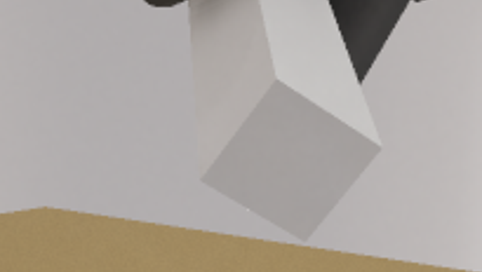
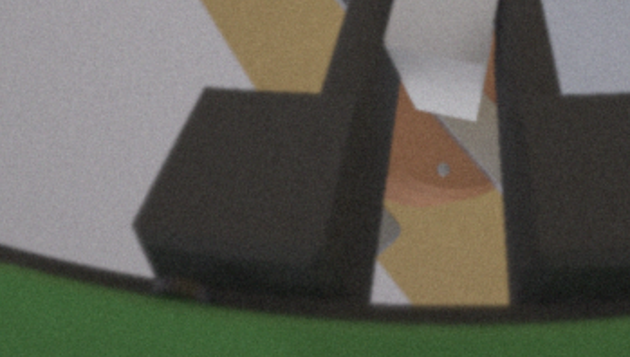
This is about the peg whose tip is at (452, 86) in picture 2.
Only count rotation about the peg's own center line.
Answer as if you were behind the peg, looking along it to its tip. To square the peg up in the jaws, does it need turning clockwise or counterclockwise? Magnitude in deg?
12° counterclockwise

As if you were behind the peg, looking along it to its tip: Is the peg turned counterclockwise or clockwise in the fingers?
Clockwise

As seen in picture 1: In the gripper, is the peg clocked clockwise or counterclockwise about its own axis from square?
Counterclockwise
